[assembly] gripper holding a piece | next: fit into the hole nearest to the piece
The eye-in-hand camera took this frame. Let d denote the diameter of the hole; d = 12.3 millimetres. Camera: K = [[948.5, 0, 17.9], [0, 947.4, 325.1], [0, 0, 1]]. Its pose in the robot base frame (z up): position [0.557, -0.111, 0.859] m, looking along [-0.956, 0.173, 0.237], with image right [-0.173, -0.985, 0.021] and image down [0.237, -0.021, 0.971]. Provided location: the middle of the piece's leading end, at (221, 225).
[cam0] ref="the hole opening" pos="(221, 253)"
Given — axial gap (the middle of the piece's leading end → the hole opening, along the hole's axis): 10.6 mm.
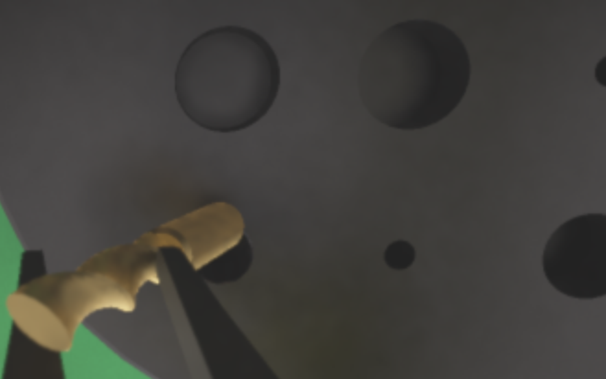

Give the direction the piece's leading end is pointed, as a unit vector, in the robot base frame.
[-0.97, -0.26, 0.01]
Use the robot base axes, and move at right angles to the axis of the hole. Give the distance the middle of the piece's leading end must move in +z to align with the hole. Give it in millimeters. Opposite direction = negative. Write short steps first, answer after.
Move right ≈ 0.9 mm, along [0.00, -1.00, 0.02]
Move down in the image ≈ 7.5 mm, along [0.00, 0.02, 1.00]
z: 0.9 × 0.02 + 7.5 × 1.0 = 7.5 mm
Answer: 7.5
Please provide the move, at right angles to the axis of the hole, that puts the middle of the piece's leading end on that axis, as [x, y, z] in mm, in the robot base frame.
[0.0, -0.7, 7.5]
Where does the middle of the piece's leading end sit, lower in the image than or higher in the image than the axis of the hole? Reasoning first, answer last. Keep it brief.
Leading end at (221, 225), hole at (221, 253)
Gap along the axis ≈ 10.6 mm
Pushed straight in, it lands at (219, 218)
Its miss has a component of 35.2 px up in the image
Scale that way ≈ 4.71 px/mm
Offset = 35.2 / 4.71 = 7.5 mm
Answer: Higher
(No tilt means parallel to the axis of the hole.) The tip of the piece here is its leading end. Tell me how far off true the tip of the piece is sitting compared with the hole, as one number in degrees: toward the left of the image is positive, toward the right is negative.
-15°
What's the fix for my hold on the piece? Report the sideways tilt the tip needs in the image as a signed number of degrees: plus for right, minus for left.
-15°
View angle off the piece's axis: 15°
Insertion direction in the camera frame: [0.17, -0.24, 0.96]
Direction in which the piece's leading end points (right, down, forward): [0.42, -0.22, 0.88]
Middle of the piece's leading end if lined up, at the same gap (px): (223, 262)
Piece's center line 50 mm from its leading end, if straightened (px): (231, 271)
